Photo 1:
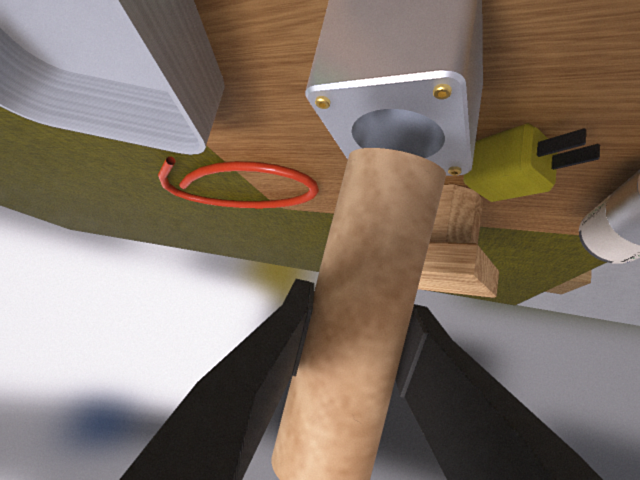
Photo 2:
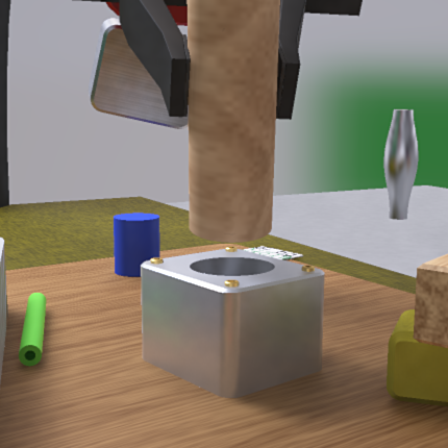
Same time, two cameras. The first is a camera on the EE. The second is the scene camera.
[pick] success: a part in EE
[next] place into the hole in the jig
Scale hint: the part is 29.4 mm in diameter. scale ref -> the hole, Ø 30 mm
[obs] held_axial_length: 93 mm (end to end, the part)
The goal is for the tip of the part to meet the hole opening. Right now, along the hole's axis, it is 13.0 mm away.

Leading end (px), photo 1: (396, 166)
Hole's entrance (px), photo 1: (396, 137)
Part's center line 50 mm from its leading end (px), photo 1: (355, 328)
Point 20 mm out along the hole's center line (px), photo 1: (386, 194)
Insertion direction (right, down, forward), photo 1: [0.21, -0.95, 0.22]
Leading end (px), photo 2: (230, 226)
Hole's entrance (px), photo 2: (232, 266)
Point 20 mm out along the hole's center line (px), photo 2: (232, 209)
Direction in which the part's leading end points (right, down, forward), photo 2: [-0.04, 0.92, 0.38]
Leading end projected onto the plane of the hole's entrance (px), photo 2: (230, 262)
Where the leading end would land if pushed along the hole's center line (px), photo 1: (403, 128)
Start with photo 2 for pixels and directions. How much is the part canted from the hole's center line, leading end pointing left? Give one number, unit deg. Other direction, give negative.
1
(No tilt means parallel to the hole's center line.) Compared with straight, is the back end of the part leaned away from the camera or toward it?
Toward the camera
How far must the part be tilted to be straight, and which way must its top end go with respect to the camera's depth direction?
12 degrees, top end away from the camera
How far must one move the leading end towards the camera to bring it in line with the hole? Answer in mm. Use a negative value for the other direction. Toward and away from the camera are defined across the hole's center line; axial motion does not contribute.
5.7
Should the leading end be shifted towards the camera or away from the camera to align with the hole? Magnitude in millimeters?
Towards, 5.7 mm
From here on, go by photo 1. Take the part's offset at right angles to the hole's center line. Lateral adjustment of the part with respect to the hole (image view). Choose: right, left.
Left
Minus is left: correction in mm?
-1.4 mm
